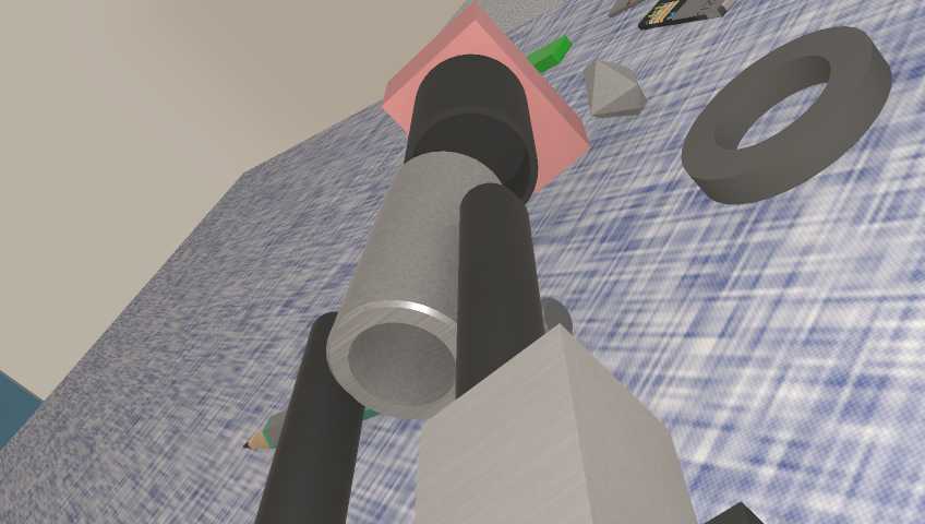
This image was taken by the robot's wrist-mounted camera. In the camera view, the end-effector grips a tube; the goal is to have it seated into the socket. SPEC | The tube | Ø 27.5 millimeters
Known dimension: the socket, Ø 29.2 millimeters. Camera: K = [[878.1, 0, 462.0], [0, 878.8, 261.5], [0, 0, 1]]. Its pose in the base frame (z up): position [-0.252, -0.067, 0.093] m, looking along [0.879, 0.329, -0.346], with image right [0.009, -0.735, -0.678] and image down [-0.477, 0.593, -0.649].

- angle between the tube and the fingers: 10 deg
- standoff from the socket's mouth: 19 mm
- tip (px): [447, 206]
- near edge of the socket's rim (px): [472, 113]

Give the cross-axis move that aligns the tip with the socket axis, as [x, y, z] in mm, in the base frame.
[0.0, -4.2, -3.1]

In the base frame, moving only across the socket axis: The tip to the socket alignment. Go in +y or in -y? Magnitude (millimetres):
-y, 4 mm
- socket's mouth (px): [470, 170]
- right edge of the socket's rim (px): [530, 172]

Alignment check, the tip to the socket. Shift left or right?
right

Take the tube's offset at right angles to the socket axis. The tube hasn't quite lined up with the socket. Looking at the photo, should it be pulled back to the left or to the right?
It should be pulled back to the right.

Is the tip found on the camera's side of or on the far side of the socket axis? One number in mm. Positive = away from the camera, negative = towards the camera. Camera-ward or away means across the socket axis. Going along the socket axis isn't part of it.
1

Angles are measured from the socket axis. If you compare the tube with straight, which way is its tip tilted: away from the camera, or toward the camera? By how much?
Toward the camera, 7 degrees

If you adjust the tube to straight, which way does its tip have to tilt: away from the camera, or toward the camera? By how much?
Away from the camera, 7 degrees

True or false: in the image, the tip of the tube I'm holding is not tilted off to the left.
True

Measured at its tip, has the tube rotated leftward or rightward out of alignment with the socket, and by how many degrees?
Rightward, 7°

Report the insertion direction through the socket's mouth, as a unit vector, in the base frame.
[1.00, 0.00, 0.00]
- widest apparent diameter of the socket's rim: 120 px
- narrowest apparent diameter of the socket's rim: 111 px
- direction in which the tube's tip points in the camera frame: [0.13, -0.57, 0.81]
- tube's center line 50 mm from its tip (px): [405, 352]
